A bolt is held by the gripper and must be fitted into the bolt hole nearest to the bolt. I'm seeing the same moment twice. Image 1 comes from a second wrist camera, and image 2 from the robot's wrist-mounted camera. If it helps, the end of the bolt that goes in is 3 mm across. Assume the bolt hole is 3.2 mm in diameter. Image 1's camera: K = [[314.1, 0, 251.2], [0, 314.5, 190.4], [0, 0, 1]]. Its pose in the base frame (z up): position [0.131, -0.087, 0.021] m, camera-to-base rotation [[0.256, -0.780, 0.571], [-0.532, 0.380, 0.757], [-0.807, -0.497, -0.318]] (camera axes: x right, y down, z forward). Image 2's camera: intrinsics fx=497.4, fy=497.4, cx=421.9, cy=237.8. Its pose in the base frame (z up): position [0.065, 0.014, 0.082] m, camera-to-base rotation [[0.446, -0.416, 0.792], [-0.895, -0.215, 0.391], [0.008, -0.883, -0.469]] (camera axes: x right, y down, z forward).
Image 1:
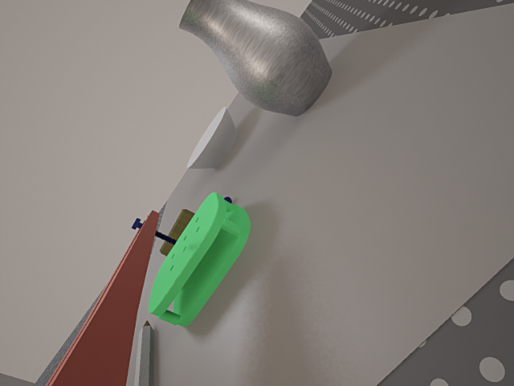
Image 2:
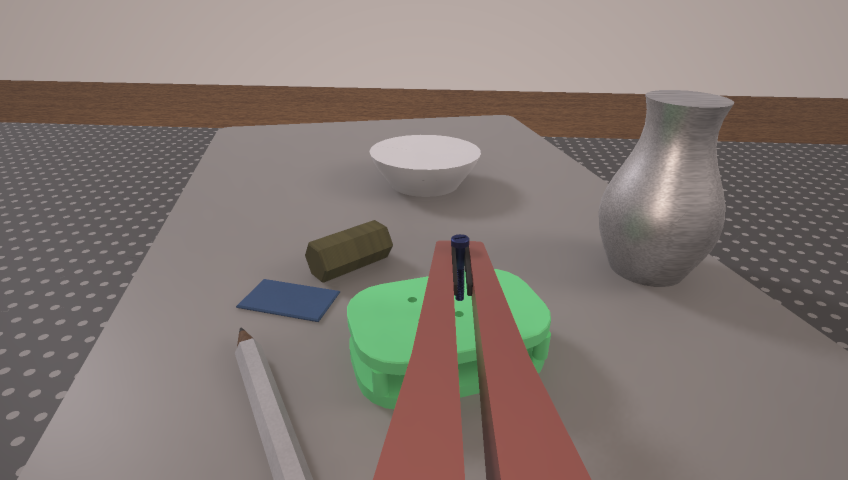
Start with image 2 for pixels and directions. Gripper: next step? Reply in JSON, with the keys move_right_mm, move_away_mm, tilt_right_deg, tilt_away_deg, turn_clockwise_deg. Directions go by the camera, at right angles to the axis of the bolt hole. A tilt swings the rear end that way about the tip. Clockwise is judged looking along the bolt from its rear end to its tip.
{"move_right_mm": 0.0, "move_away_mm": -0.9, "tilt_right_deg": 2, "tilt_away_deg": -1, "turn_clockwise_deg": 0}
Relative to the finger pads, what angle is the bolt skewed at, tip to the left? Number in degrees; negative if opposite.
-2
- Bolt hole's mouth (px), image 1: [184, 248]
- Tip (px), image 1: [175, 242]
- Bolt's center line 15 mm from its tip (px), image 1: [148, 229]
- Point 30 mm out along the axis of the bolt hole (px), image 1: [129, 221]
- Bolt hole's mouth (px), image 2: [458, 313]
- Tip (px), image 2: [459, 298]
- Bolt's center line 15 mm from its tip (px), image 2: [460, 258]
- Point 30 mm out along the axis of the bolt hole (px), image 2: [463, 233]
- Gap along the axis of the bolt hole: 5.4 mm
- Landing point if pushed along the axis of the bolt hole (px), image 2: [458, 312]
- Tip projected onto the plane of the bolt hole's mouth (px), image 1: [185, 247]
